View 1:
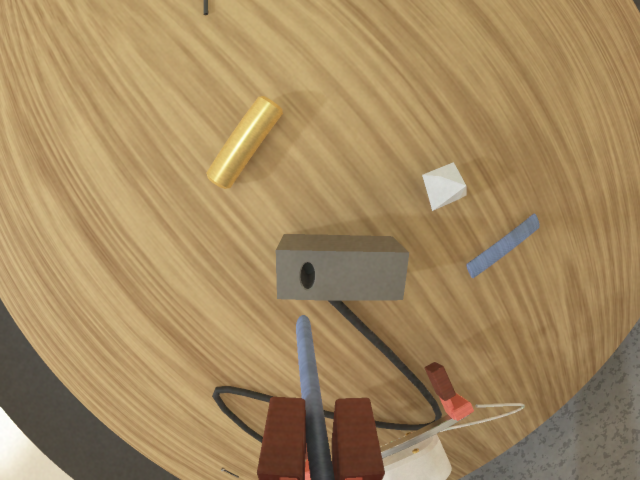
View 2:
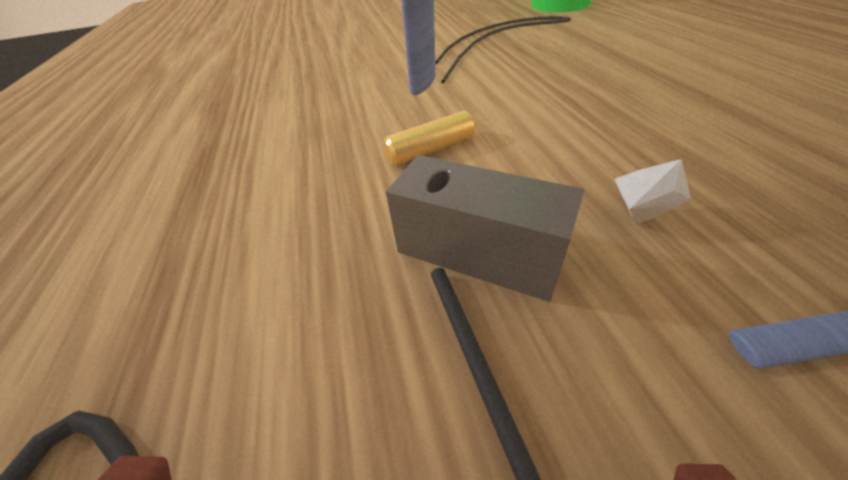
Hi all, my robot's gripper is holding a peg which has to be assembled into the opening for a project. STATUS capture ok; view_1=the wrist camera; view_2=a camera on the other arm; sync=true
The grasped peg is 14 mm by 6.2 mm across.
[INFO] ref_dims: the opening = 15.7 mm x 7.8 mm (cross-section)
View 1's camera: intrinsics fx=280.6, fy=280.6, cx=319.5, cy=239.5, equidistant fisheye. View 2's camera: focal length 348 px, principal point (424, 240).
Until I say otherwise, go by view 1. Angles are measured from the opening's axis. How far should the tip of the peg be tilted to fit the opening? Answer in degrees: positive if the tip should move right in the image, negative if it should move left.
+7°
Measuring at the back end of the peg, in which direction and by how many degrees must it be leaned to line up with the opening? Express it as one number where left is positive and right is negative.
+7°
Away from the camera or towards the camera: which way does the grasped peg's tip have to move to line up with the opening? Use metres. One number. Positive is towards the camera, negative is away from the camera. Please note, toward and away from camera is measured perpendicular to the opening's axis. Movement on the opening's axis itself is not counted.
0.0060
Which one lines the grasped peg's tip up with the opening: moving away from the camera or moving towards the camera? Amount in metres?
towards, 0.0060 m
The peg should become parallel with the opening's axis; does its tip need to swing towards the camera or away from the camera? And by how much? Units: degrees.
away, 9°
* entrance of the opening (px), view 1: (307, 276)
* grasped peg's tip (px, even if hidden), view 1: (303, 326)
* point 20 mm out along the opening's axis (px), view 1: (306, 291)
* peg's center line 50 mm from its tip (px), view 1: (316, 436)
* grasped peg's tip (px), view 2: (422, 84)
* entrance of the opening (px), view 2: (438, 180)
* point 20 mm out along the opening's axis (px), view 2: (436, 136)
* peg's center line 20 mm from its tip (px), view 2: (419, 16)
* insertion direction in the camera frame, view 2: [0.08, 0.69, 0.72]
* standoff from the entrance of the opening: 0.0415 m
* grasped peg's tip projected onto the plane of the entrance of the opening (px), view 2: (431, 188)
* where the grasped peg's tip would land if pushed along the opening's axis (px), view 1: (306, 286)
